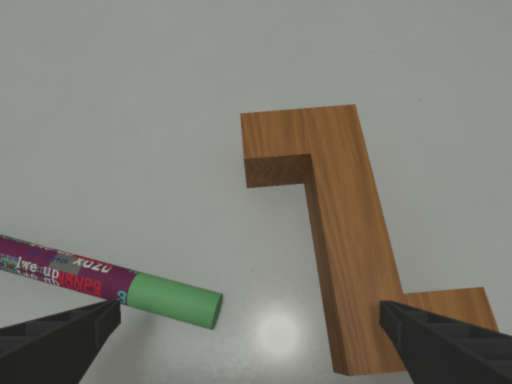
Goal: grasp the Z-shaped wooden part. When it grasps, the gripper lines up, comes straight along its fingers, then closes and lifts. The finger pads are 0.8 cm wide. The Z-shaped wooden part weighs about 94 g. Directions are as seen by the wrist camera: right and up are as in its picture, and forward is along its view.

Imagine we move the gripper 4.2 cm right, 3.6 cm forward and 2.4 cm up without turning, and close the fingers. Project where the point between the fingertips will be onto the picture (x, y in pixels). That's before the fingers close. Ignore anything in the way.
[343, 230]

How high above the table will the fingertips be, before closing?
2.3 cm

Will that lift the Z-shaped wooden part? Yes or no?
Yes
